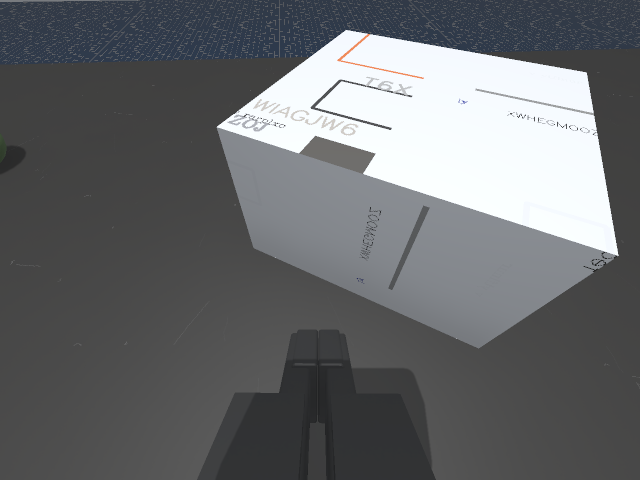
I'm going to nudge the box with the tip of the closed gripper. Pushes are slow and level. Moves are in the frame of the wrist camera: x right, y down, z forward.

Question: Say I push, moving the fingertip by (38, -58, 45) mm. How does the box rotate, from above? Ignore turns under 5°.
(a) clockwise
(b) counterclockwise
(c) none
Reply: c

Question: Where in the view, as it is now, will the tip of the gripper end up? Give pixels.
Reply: (382, 225)

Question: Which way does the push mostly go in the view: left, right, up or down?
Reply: up

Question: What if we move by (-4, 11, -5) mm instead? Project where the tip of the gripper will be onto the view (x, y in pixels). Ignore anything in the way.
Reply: (309, 385)
